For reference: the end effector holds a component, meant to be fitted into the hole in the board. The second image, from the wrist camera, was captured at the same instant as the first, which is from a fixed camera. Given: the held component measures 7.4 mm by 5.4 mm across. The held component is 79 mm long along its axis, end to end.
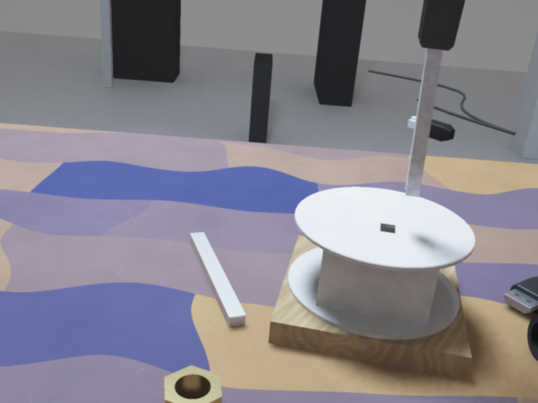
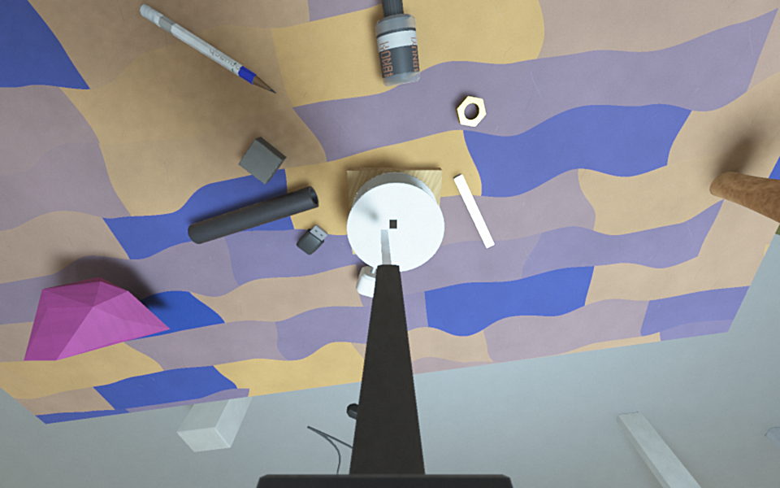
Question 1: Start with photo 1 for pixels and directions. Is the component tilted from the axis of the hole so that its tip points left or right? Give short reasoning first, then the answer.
Tip at [411, 193]
50 mm back along its center line: [430, 72]
If it were straight, that would be at [435, 71]
The difference has a component of 4.3 px left
At about 2.74 px/mm, that's 4.3 / 2.74 = 1.6 mm
Its tail end leans asin(1.6 / 50) = 2° that way, so its tip points right
Answer: right
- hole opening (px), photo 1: [388, 228]
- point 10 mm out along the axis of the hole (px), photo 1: [391, 206]
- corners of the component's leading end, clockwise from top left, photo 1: [406, 189], [417, 190], [417, 197], [406, 195]
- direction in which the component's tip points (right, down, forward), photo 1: [-0.03, 0.90, 0.44]
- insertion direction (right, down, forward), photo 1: [-0.07, 0.91, 0.41]
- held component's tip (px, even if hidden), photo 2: [384, 233]
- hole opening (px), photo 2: [393, 224]
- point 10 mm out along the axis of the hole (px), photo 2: [393, 229]
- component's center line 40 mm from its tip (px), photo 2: [386, 259]
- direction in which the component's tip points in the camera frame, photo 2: [-0.05, -0.42, 0.91]
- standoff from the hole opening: 17.3 mm
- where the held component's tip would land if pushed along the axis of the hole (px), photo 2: [384, 224]
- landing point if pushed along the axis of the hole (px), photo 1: [404, 230]

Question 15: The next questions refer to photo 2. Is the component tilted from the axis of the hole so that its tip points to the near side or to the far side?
far side
